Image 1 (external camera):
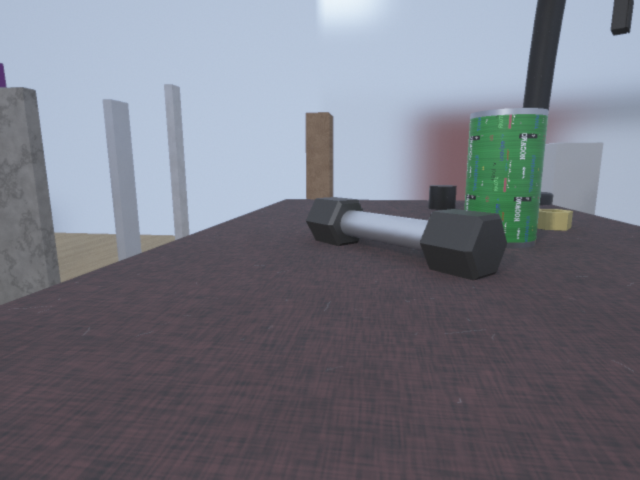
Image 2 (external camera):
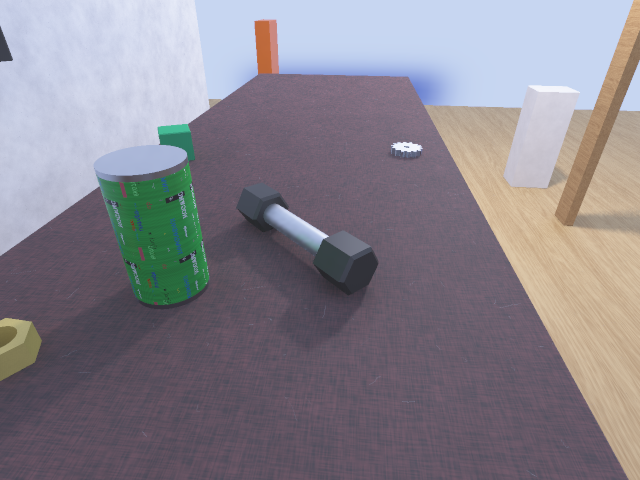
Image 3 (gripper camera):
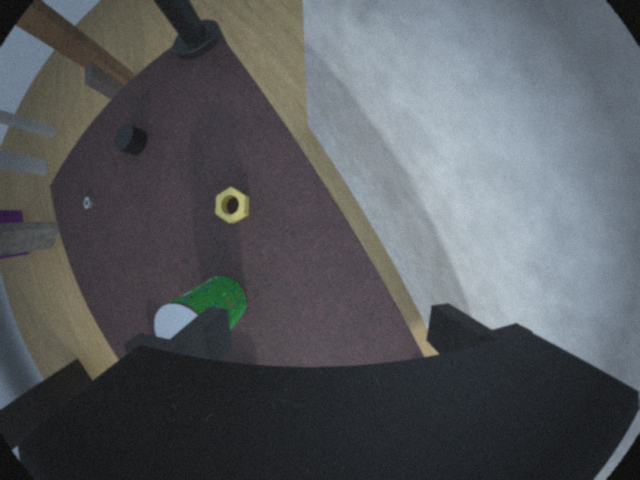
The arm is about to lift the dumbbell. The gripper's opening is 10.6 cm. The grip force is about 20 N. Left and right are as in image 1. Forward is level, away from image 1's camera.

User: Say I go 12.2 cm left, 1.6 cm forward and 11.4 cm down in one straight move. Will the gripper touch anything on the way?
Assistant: Yes
